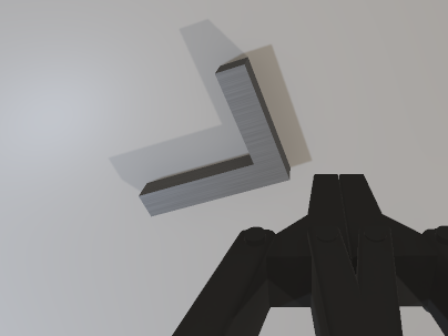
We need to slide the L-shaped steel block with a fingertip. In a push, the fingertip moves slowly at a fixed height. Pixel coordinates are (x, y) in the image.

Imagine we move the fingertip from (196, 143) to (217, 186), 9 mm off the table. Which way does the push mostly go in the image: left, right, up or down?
down

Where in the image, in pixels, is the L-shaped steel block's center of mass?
(228, 156)

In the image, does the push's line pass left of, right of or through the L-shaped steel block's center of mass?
Left of it

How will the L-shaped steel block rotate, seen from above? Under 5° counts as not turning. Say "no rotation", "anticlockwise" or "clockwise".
anticlockwise
